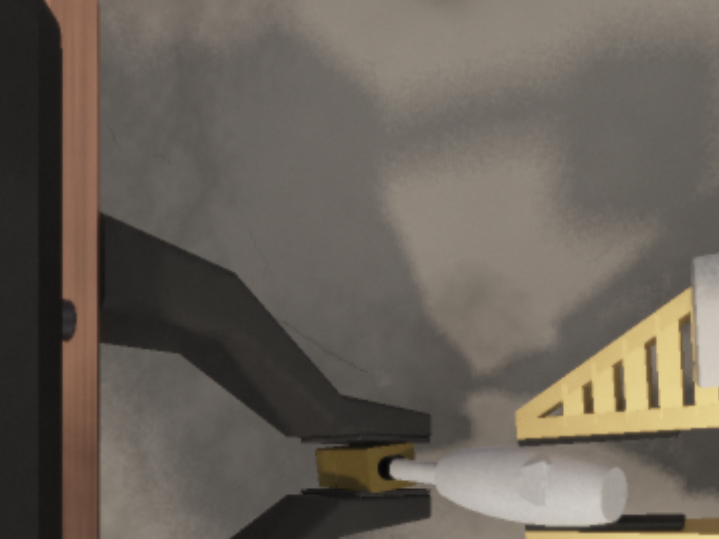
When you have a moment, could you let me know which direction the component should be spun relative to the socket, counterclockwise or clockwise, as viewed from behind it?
Counterclockwise
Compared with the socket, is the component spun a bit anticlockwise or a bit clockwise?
clockwise
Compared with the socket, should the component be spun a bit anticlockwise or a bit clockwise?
anticlockwise
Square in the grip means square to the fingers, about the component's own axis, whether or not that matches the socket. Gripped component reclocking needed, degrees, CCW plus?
+16°
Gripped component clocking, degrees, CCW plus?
-16°
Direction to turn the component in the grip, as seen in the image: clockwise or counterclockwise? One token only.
counterclockwise
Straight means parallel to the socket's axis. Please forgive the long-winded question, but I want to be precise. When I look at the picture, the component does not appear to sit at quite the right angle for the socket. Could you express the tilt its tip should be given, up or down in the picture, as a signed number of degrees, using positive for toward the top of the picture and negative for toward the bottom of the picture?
-3°
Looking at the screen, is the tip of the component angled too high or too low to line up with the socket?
Too high
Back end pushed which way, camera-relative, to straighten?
Toward the camera.
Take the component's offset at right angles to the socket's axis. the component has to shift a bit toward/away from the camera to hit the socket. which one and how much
toward, 1.2 mm
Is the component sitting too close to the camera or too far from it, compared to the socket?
Too far
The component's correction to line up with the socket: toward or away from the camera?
Toward
